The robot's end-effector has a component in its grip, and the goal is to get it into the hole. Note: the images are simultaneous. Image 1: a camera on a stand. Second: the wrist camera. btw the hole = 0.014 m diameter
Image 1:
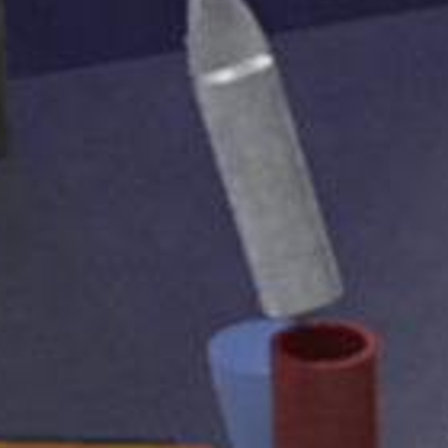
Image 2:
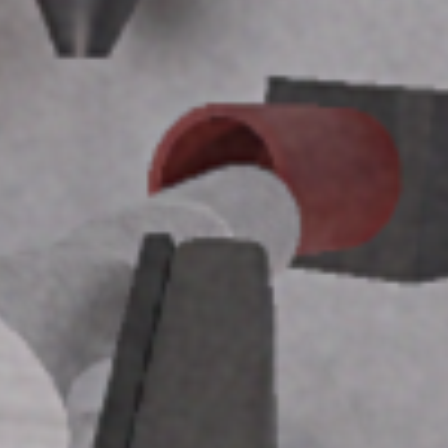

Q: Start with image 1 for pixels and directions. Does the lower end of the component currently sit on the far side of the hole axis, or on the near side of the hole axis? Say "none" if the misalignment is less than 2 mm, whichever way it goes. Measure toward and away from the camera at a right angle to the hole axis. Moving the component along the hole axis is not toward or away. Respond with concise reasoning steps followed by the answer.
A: Image 1: leading end at (306, 308), hole at (322, 343)
Image 2: leading end at (241, 227), hole at (217, 182)
Let g be the gap along the axis, d the offset away from image 1's camera, and s the offset to the right in image 1
s ≈ -2.5 mm
In image 1 it looks 5.5 mm out along the axis: 0.9 g + 0.44 d = 5.5
In image 2 it looks 4.6 mm across the axis (down is positive): 0.93 d + 0.37 s = 4.6
Solving: g = 3.2 mm, d = 5.9 mm
Answer: far side
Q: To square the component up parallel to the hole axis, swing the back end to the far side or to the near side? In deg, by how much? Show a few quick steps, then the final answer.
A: If it were straight, the component would be seen about 65° from end-on
It's seen about 76° from end-on
Its back end leans 76 - 65 = 11° to the far side, so its leading end points to the near side
Answer: near side, 11°
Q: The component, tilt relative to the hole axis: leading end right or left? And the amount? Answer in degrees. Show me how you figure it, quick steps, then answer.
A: Leading end at (306, 308)
30 mm back along its center line: (249, 125)
If it were straight, that would be at (301, 128)
The difference has a component of 51.6 px left
At about 6.55 px/mm, that's 51.6 / 6.55 = 7.9 mm
Its back end leans asin(7.9 / 30) = 15° that way, so its leading end points right
Answer: right, 15°
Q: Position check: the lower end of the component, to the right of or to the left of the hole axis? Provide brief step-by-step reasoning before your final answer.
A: Leading end at (306, 308), hole at (322, 343)
Gap along the axis ≈ 3.2 mm
Pushed straight in, it lands at (306, 327)
Its miss has a component of 15.8 px left
Scale that way ≈ 6.38 px/mm
Offset = 15.8 / 6.38 = 2.5 mm
Answer: left
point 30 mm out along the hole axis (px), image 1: (318, 163)
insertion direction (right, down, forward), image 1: [-0.01, 0.83, 0.56]
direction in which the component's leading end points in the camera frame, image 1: [0.27, 0.88, 0.40]
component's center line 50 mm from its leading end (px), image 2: (136, 289)
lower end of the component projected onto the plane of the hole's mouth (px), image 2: (255, 225)
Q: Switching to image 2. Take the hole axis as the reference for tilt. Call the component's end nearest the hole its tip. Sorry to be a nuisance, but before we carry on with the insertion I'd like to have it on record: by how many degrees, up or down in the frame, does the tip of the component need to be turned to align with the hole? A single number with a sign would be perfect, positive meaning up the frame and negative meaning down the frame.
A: -4°
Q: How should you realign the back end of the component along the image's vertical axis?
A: Tilt it up
